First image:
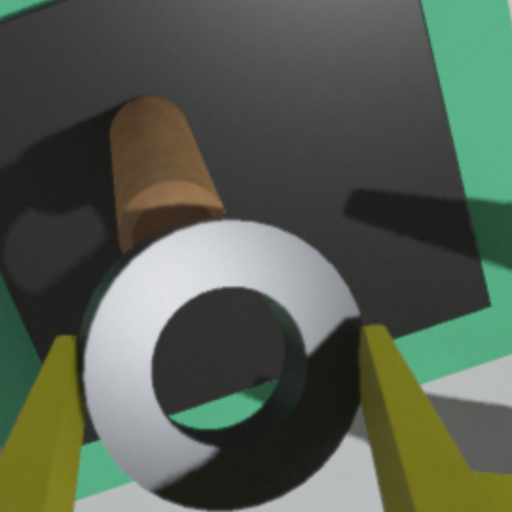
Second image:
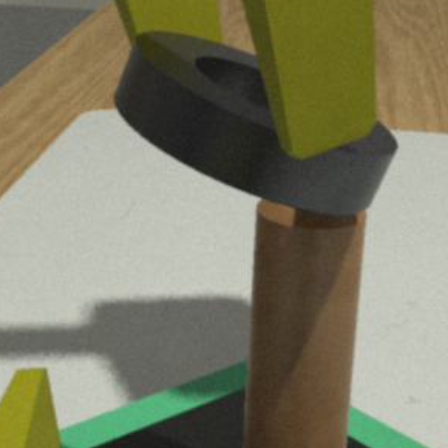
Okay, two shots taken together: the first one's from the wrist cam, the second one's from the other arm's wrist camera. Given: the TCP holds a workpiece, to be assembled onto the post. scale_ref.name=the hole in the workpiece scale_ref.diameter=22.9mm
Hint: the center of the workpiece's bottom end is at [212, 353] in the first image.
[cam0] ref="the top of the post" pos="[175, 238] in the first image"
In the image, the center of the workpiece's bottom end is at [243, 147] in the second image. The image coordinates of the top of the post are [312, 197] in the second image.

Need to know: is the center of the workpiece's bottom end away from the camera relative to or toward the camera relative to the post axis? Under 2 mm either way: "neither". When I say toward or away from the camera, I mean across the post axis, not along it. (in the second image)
toward
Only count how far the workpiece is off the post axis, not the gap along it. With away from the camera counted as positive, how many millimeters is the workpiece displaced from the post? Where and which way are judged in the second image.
-10.6 mm
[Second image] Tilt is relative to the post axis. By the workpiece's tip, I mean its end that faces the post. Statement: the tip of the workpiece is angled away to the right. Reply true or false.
false
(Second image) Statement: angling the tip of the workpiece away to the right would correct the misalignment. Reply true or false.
true
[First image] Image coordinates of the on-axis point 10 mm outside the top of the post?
[181, 263]
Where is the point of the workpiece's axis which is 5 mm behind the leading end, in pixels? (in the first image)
[221, 360]
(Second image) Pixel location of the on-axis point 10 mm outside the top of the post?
[316, 137]
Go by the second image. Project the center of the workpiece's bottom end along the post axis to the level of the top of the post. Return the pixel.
[239, 216]
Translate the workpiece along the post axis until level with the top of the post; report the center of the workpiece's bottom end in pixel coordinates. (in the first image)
[203, 319]
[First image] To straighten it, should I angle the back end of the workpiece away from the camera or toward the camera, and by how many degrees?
Away from the camera, 15.6 degrees
